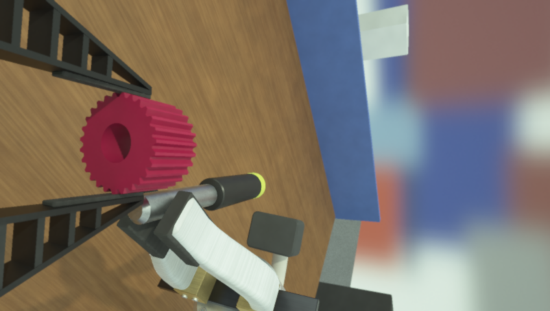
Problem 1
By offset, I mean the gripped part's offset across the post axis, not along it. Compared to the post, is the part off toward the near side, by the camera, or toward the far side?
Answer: Toward the near side, 16.5 mm.

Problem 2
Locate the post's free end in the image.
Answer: (134, 210)

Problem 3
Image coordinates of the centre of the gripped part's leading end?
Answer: (160, 146)

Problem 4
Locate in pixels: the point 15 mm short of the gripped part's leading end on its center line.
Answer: (126, 143)

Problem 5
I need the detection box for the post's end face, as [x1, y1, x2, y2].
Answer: [126, 199, 142, 220]

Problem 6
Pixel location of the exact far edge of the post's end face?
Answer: (126, 210)

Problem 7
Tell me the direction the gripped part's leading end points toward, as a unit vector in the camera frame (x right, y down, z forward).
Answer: [0.35, 0.03, 0.94]

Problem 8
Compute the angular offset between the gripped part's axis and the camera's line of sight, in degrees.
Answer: 41.9°

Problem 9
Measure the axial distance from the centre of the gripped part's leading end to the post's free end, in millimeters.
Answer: 2.1 mm

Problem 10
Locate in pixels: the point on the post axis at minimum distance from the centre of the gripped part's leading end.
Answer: (129, 211)

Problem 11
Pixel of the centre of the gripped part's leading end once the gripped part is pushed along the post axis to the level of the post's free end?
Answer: (165, 146)
